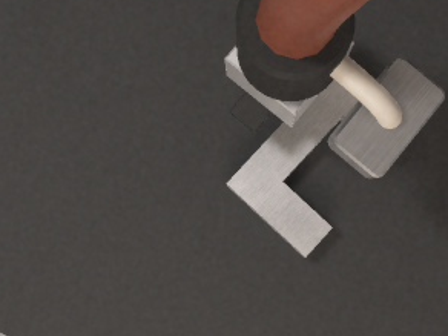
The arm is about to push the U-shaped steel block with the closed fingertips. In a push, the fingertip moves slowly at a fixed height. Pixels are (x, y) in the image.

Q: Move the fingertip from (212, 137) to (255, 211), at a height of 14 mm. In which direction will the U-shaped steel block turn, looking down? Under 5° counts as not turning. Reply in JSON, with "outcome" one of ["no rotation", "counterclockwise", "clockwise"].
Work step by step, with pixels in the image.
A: In the image, it goes mostly down.
The center of mass is at (314, 152).
The push's line passes left of the center of mass.
Pushing down, left of the center of mass, turns it counterclockwise.
Answer: {"outcome": "counterclockwise"}
